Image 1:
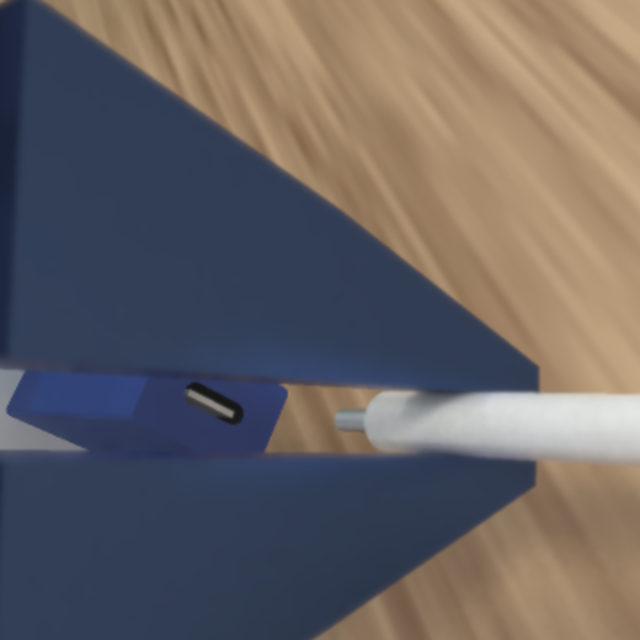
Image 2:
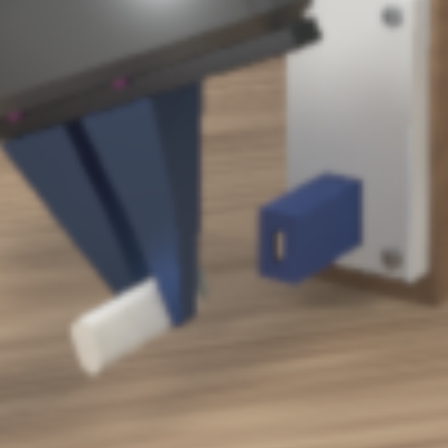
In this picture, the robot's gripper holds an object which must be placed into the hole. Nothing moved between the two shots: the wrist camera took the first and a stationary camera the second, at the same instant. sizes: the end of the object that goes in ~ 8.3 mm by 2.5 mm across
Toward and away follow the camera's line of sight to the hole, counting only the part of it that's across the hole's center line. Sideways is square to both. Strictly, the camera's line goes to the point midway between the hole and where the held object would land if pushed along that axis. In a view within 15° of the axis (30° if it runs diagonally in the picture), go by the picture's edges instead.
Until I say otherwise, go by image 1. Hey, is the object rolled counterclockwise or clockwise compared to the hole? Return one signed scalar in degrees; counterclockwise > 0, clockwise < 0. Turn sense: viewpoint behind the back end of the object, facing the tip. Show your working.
Across its tip, its midline runs from [364, 432] to [365, 408]
Matched to the hole, that would run from [361, 431] to [369, 409]
So it's rolled about 23° counterclockwise
=> +23
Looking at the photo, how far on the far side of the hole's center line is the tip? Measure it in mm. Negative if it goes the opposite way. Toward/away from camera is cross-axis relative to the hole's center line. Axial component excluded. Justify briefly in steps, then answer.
Image 1: tip at [365, 420], hole at [214, 403]
Image 2: tip at [202, 280], hole at [277, 246]
Let g be the gap along the axis, d the offset away from image 1's camera, and s the offset downward in image 1
s ≈ 1.3 mm
In image 1 it looks 15.0 mm out along the axis: 0.52 g + 0.85 d - 0.01 s = 15.0
In image 2 it looks -1.8 mm across the axis (down is positive): 0.98 d - 0.21 s = -1.8
Solving: g = 31.4 mm, d = -1.6 mm
=> -1.6
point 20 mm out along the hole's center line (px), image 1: [313, 406]
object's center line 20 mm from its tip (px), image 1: [500, 425]
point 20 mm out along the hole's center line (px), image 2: [234, 271]
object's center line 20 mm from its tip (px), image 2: [155, 307]
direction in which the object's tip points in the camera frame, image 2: [0.55, -0.11, 0.83]
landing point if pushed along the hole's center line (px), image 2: [271, 241]
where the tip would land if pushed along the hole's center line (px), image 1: [202, 414]
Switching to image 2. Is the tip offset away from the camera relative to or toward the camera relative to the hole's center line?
away
